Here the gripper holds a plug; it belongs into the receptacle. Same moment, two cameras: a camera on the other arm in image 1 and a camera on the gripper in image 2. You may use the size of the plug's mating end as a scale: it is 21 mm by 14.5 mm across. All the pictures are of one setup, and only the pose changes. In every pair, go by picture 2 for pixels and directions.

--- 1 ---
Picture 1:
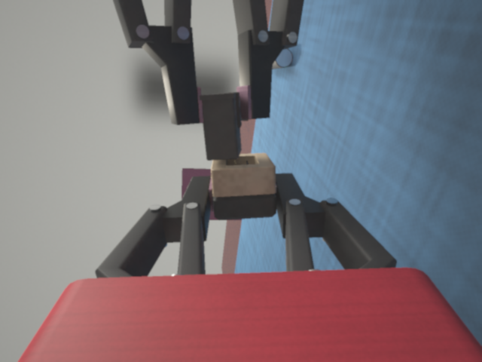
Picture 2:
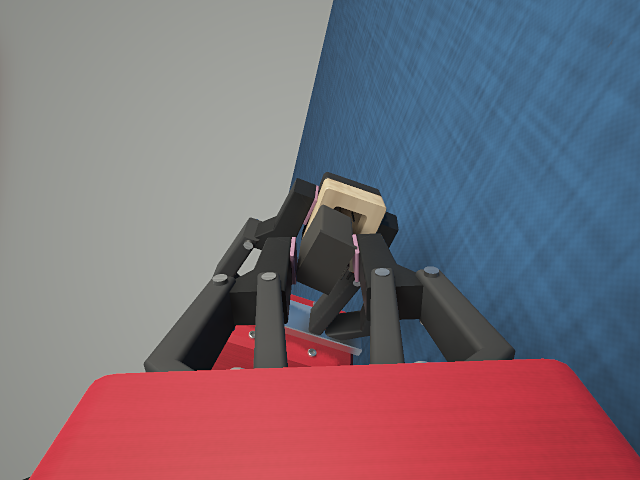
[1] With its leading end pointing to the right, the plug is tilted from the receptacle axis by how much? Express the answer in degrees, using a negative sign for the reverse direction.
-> +2.2
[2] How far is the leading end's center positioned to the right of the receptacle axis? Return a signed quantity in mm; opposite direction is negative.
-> -7.2
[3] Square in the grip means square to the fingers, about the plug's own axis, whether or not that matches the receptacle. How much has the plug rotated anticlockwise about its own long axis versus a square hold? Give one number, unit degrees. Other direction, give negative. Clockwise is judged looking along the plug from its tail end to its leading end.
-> -29.1
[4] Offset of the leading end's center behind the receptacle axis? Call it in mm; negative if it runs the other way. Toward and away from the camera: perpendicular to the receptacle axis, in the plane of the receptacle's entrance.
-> -2.9
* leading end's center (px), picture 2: (325, 230)
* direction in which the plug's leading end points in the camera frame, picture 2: [0.03, -0.46, 0.89]

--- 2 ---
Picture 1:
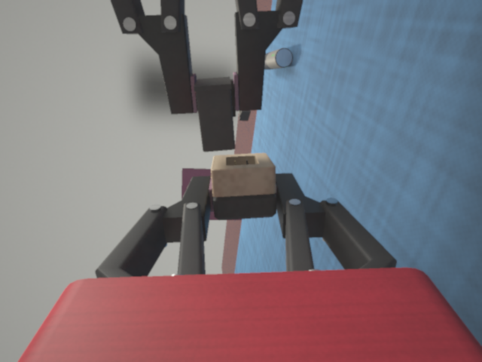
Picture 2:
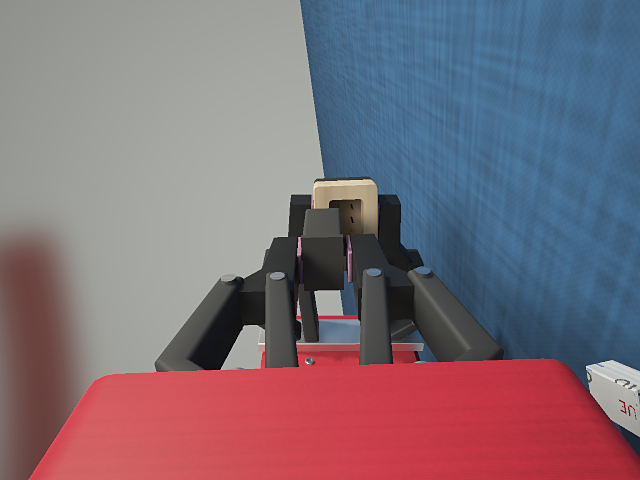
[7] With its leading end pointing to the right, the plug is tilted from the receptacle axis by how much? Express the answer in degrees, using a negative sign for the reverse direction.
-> +1.2
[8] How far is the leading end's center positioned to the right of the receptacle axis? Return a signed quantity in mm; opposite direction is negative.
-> -10.1
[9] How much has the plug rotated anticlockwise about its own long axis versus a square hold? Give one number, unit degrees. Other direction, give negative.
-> +0.2
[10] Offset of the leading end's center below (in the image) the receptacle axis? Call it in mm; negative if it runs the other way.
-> +1.0
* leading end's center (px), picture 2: (323, 230)
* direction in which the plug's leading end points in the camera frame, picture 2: [0.02, -0.46, 0.89]
